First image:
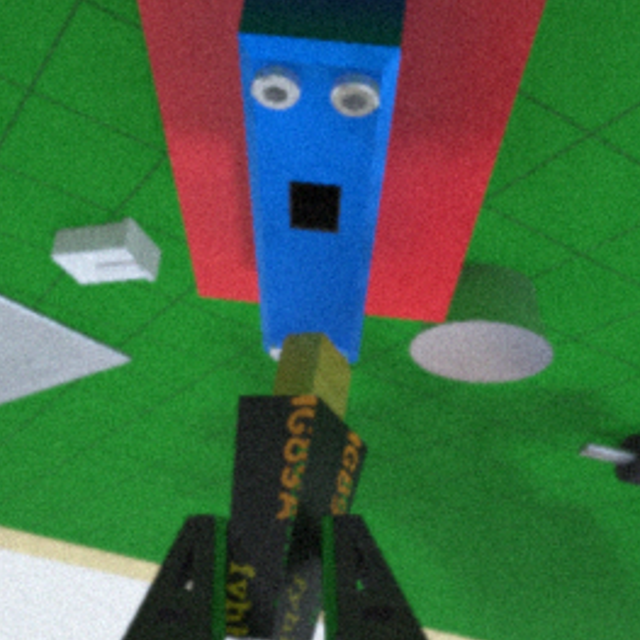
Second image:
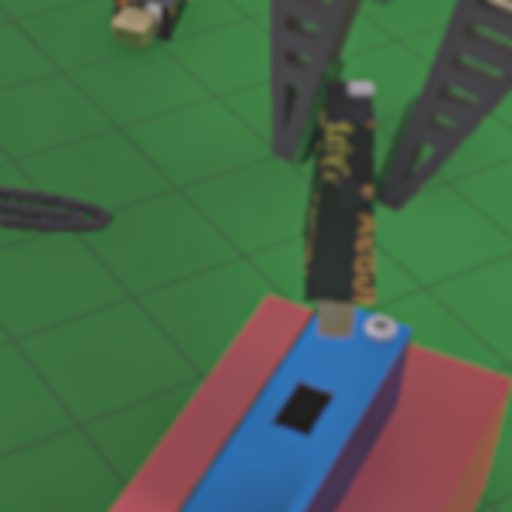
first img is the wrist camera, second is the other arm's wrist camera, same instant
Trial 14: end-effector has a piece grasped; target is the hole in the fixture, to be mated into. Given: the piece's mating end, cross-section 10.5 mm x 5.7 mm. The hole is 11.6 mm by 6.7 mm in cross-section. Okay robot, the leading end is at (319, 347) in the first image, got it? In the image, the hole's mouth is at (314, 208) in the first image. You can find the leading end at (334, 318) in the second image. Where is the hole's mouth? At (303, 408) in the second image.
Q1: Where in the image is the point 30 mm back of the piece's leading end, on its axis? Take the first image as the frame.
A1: (280, 563)
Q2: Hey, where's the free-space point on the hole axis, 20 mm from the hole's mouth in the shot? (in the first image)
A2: (296, 334)
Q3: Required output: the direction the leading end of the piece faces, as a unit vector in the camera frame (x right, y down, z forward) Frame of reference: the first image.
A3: [0.17, -0.94, 0.29]
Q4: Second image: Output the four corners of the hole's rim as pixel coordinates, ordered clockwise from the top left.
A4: (299, 382), (334, 394), (308, 435), (272, 422)
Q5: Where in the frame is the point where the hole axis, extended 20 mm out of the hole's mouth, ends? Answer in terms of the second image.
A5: (314, 321)
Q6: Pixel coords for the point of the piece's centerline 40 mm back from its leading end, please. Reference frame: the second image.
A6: (350, 105)
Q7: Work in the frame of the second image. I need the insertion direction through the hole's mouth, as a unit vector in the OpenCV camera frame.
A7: [-0.04, 0.68, 0.73]
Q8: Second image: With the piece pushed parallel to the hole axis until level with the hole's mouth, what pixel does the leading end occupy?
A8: (321, 413)
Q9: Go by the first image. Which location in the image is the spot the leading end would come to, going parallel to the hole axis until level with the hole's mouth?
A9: (337, 209)
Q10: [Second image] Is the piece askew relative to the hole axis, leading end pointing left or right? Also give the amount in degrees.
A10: Right, 3°
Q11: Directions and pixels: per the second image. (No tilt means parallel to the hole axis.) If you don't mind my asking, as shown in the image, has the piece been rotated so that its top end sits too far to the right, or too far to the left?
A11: Its top end sits 3° too far to the left.
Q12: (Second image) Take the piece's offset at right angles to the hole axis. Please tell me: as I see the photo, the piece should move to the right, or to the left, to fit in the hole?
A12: To the left
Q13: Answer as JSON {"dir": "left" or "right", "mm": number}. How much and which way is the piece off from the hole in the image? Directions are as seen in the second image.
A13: {"dir": "right", "mm": 3.2}
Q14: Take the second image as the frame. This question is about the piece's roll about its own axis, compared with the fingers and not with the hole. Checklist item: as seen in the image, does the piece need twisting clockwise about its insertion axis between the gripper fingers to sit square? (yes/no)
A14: Yes
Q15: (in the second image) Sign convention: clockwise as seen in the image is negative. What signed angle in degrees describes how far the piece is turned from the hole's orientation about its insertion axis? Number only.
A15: 24
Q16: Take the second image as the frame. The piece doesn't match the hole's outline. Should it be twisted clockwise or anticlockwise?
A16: clockwise
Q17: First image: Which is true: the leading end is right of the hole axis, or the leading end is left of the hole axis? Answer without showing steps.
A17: Right
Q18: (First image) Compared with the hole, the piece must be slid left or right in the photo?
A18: Left
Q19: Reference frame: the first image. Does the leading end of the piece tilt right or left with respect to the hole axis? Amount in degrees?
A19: Right, 2°
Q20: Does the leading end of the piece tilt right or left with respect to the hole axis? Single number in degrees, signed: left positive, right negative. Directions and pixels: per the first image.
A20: -2
